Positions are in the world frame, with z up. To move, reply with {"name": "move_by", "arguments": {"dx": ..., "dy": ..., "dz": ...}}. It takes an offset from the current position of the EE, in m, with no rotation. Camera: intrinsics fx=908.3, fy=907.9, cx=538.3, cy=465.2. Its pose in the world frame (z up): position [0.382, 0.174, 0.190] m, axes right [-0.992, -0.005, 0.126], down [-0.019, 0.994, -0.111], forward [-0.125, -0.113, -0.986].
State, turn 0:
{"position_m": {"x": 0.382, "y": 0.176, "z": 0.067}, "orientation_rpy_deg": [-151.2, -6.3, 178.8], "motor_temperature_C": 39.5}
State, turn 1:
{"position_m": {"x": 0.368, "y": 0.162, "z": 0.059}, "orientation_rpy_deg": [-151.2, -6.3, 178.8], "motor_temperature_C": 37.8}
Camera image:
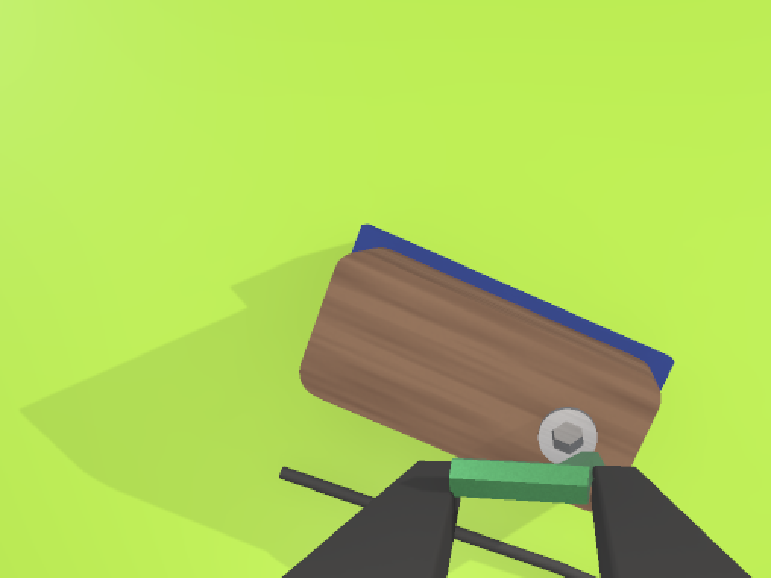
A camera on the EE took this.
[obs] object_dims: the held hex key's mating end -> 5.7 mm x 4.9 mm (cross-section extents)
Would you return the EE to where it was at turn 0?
{"name": "move_by", "arguments": {"dx": 0.014, "dy": 0.014, "dz": 0.008}}
